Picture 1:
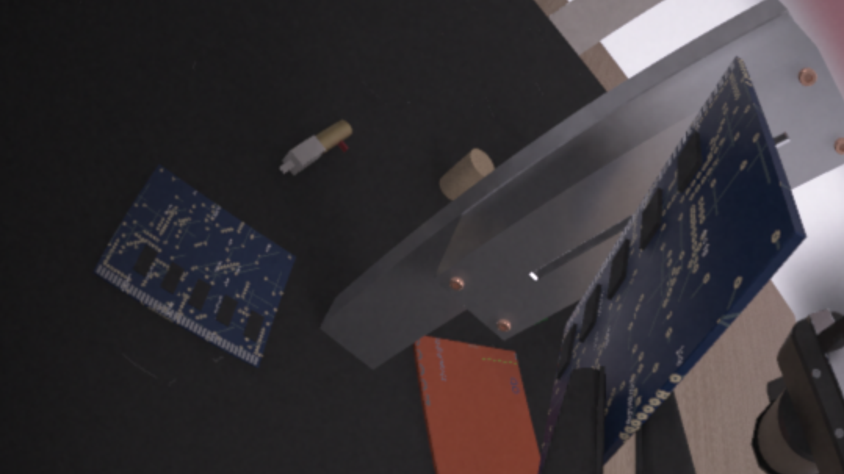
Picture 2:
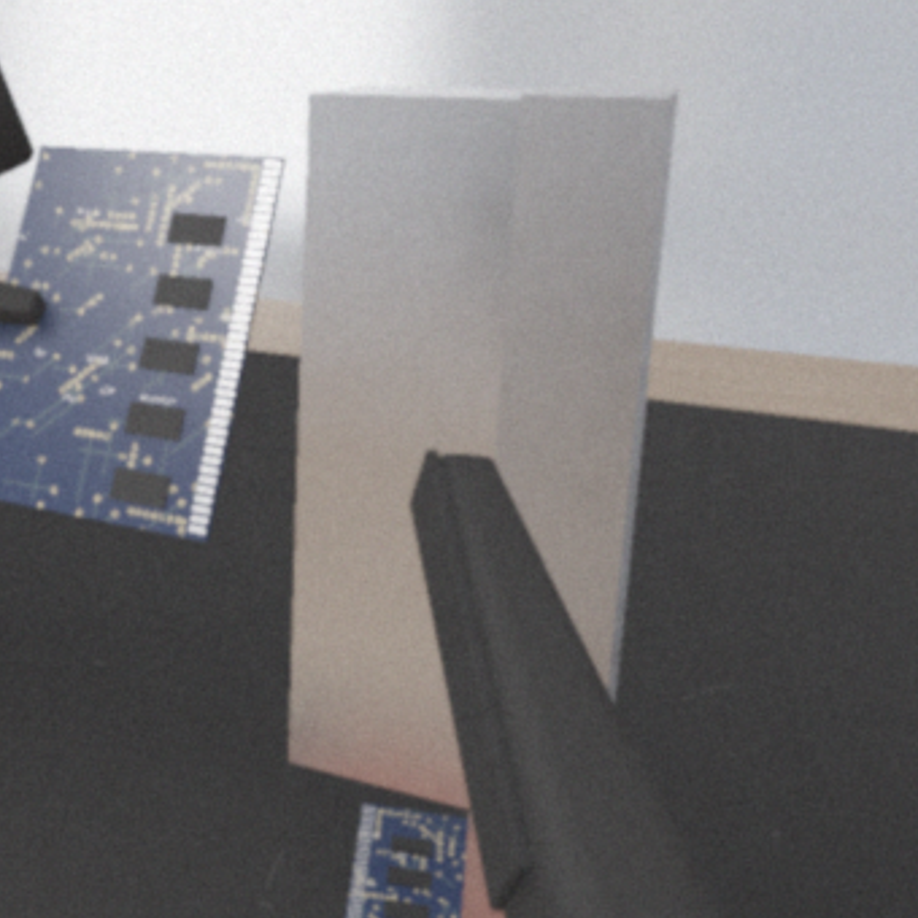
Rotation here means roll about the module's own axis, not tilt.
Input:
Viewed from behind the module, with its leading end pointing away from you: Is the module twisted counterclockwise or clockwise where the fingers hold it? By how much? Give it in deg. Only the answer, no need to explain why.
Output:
clockwise, 25.2°
